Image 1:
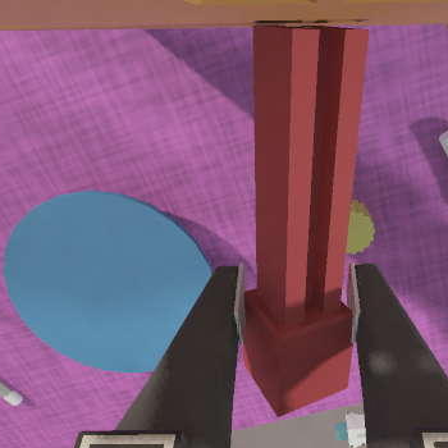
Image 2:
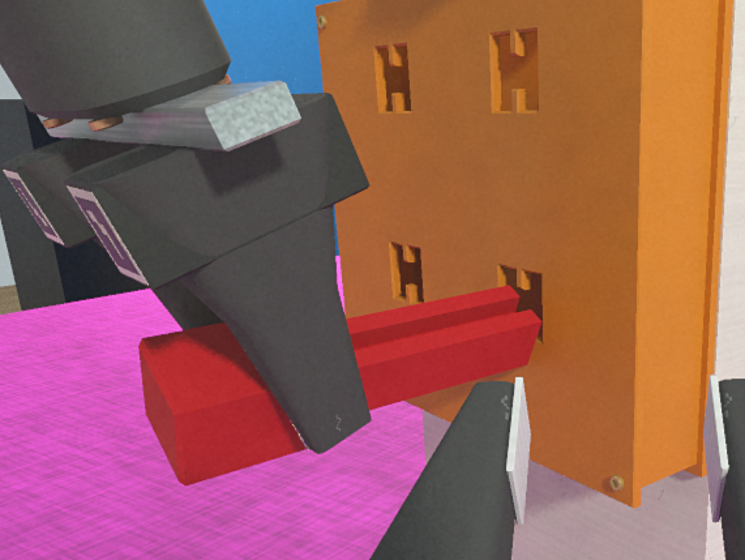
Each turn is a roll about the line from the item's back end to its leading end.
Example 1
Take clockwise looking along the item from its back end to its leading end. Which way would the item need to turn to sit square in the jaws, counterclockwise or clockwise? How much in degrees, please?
counterclockwise, 29°
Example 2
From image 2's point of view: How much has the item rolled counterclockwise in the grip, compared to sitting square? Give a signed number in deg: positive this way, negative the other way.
-29
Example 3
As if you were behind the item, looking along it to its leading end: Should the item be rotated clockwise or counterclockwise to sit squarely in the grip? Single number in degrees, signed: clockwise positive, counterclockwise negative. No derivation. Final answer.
-29
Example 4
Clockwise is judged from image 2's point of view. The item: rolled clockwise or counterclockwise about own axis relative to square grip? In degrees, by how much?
clockwise, 29°
